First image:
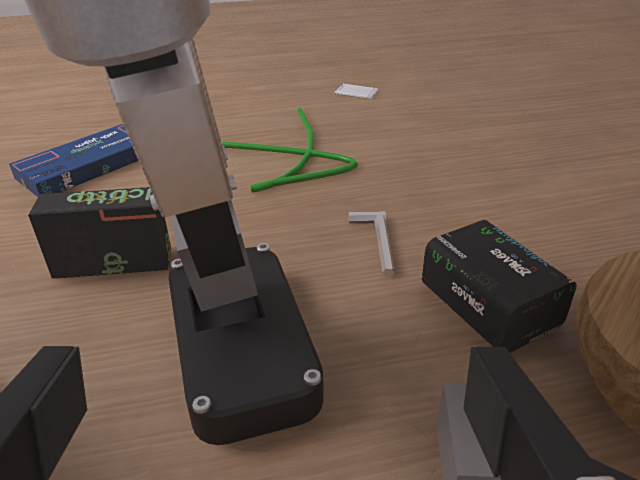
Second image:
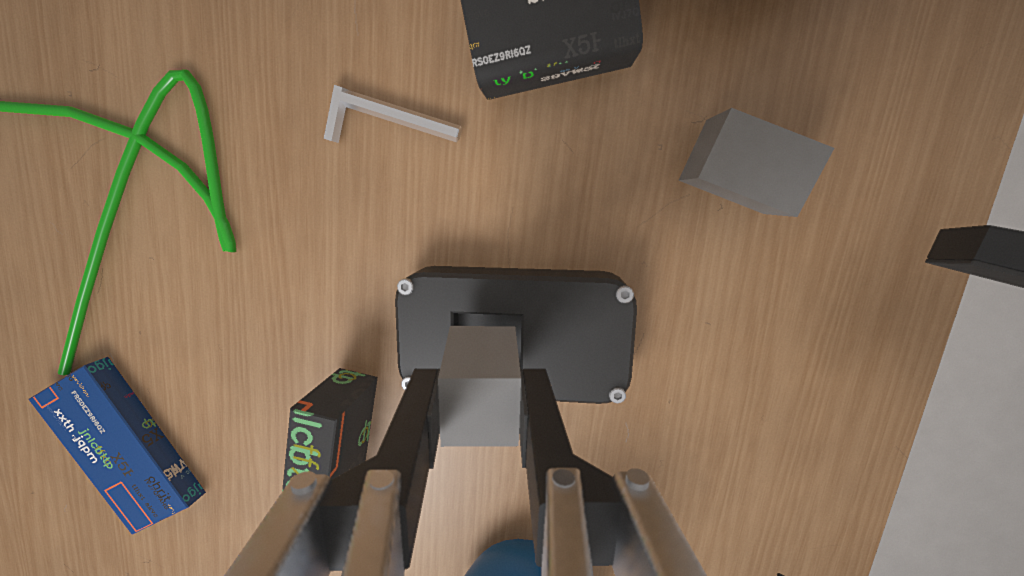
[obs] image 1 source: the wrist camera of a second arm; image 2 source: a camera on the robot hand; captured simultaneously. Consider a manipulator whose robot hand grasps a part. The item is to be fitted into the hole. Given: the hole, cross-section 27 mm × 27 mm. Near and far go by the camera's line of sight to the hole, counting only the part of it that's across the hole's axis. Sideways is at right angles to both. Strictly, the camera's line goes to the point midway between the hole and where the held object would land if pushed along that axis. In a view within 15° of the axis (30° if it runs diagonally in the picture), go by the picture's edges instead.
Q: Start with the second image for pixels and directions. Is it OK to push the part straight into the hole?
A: Not yet. Tilt the part's rear end 10° to the left and 4° toward the viewer, pivoting on its tip. Then slide it straight in.
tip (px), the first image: [224, 282]
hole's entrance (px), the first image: [225, 301]
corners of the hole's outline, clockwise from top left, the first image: [190, 288], [249, 276], [262, 315], [197, 329]
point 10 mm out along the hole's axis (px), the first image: [222, 284]
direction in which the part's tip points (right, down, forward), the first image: [0.10, 0.70, 0.71]
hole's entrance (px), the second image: [486, 347]
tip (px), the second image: [482, 355]
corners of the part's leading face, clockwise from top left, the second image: [449, 326], [515, 326], [513, 382], [451, 382]
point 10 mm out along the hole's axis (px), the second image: [482, 357]
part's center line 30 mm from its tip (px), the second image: [480, 402]
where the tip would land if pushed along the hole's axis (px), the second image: [486, 345]
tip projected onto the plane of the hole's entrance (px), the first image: [227, 301]
